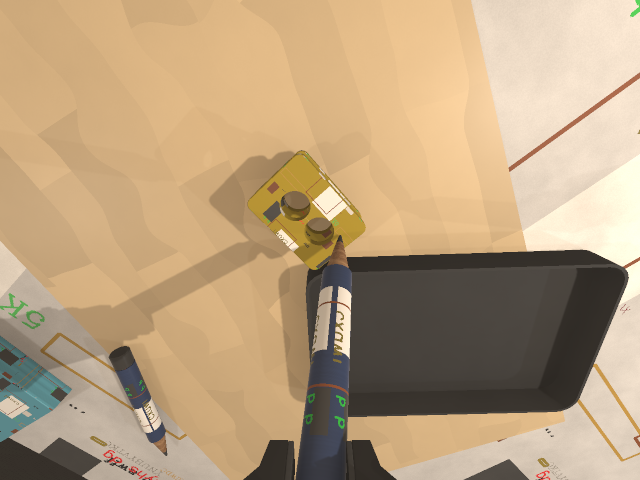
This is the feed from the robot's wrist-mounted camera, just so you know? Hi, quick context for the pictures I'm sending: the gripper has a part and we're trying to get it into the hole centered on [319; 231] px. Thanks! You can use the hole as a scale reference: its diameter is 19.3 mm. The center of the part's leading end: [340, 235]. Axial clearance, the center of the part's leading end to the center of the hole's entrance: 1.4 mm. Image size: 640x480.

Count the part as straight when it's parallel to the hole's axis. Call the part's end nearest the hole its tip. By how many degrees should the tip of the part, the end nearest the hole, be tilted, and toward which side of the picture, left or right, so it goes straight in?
8° to the left

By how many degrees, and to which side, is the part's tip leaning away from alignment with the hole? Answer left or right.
8 degrees, right

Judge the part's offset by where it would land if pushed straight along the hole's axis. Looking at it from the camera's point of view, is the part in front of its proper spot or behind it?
behind

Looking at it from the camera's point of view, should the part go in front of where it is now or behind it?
front

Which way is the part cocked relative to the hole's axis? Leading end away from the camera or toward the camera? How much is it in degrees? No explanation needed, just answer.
19° toward

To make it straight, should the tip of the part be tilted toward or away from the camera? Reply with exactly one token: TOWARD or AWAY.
AWAY

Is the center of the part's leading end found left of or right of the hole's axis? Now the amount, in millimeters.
13.3 mm right
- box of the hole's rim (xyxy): [304, 217, 334, 245]
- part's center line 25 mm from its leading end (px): [338, 263]
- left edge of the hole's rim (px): [304, 232]
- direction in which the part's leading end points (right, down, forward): [0.10, -0.66, 0.74]
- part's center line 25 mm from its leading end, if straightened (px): [343, 252]
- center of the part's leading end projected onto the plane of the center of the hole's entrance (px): [340, 235]
